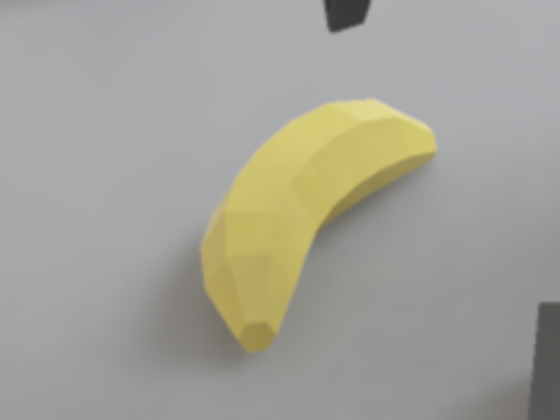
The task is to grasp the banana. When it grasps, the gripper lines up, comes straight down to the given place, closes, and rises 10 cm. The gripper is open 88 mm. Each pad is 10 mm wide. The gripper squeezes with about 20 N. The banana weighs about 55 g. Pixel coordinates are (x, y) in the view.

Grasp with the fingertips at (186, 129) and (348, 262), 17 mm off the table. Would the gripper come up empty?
Yes.
